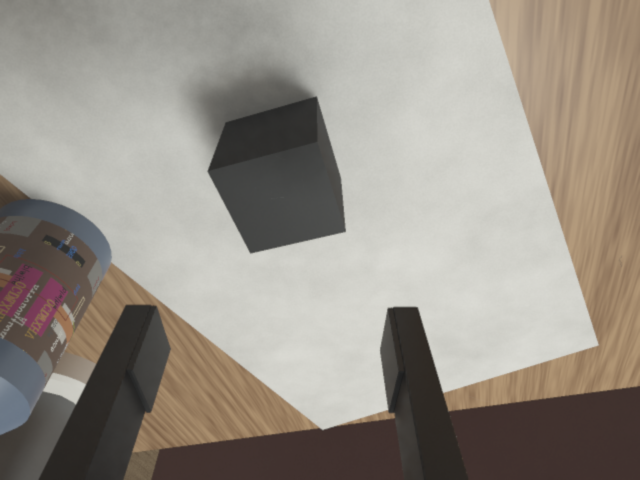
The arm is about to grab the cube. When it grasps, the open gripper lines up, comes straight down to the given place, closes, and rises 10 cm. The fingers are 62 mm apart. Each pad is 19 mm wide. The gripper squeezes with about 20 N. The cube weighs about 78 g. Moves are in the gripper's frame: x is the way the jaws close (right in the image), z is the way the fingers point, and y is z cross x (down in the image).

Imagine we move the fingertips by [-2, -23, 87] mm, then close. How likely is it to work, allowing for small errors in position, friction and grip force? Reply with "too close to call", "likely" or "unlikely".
unlikely
